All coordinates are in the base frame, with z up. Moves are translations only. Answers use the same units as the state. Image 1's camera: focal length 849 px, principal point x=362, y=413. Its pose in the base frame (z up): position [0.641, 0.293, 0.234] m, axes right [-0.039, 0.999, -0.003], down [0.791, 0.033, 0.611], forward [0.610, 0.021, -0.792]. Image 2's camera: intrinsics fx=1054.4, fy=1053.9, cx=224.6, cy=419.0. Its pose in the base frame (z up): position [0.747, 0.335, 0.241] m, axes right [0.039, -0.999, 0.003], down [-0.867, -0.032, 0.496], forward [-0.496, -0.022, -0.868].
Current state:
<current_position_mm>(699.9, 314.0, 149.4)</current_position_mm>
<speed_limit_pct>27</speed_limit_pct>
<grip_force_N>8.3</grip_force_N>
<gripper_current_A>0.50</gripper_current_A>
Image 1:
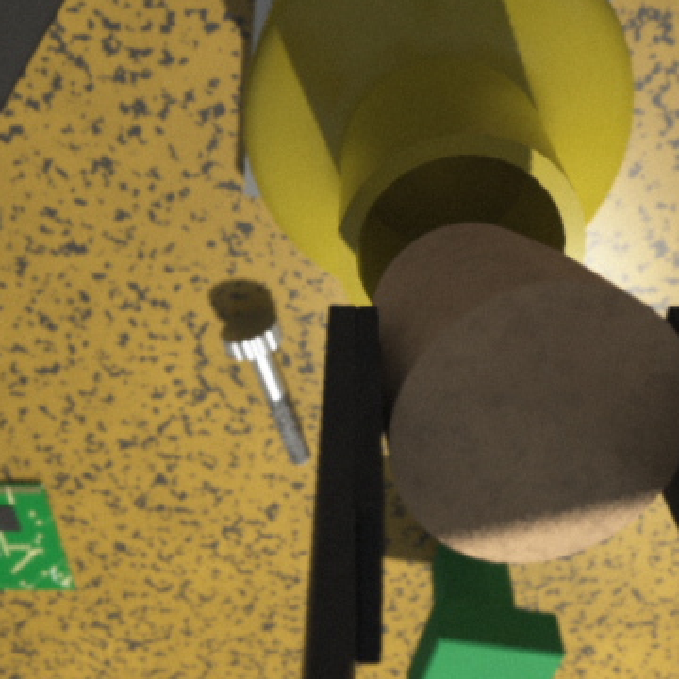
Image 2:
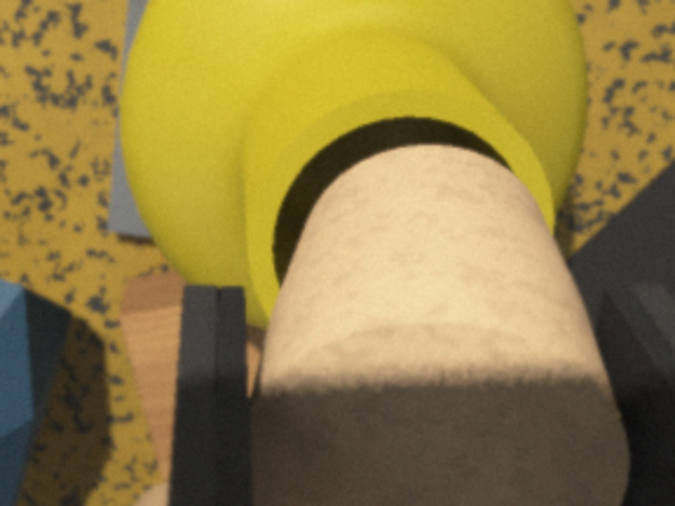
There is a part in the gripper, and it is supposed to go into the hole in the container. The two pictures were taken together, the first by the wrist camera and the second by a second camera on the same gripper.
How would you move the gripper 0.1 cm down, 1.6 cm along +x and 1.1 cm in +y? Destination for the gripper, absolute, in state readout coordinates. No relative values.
(715.9, 325.0, 148.4)

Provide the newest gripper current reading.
0.50 A
